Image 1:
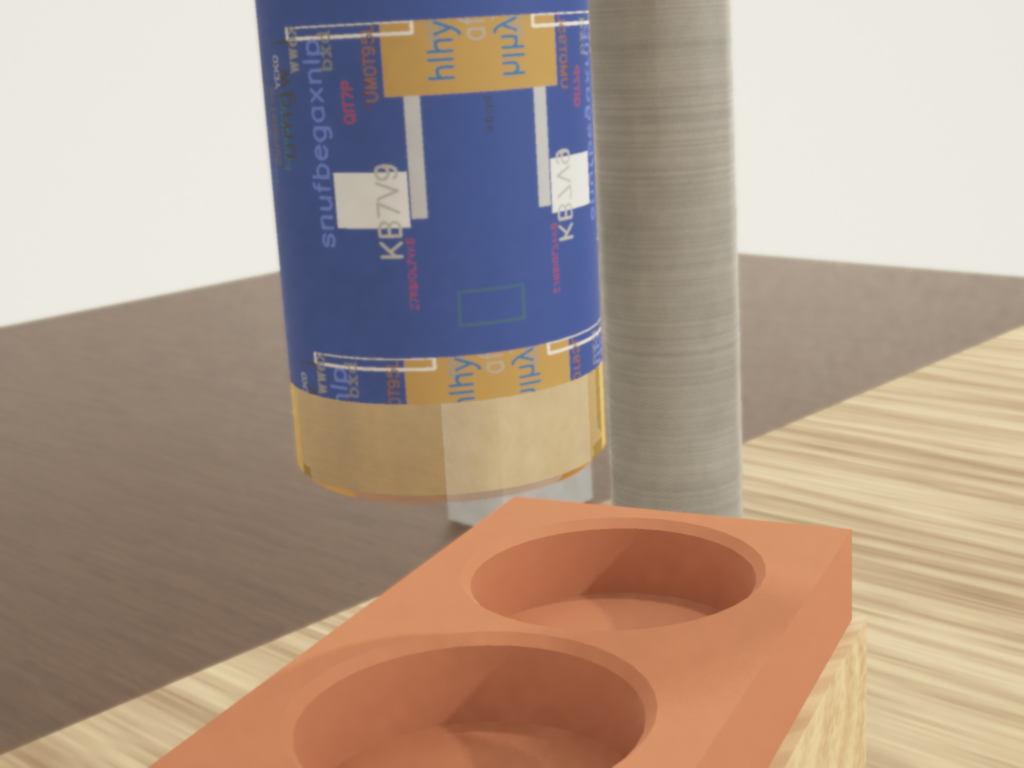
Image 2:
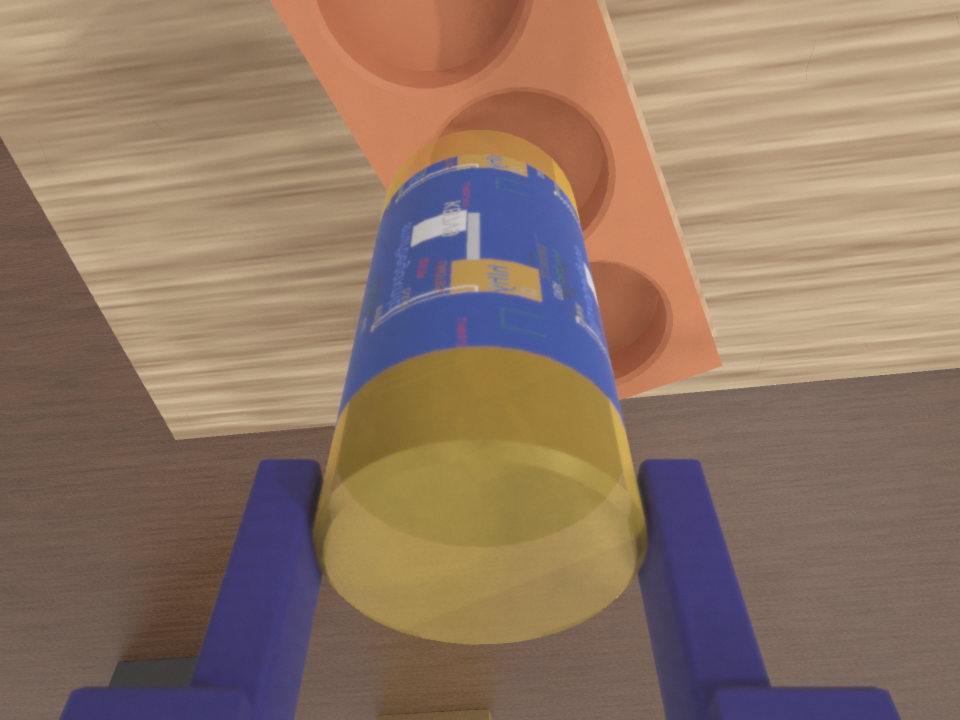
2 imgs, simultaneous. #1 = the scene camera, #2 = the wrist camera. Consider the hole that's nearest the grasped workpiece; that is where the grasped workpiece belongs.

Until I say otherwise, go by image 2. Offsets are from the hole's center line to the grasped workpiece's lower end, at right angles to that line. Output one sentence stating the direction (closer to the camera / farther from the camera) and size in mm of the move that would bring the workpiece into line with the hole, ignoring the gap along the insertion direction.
Move it 10.0 mm farther from the camera.
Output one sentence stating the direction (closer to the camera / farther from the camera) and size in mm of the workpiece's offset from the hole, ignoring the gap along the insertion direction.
The workpiece is 10.0 mm closer to the camera.
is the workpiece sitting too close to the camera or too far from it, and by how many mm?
too close to the camera, 10.0 mm
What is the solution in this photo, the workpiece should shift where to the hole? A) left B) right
B
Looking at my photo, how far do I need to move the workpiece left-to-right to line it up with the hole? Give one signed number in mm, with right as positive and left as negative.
+12.1 mm
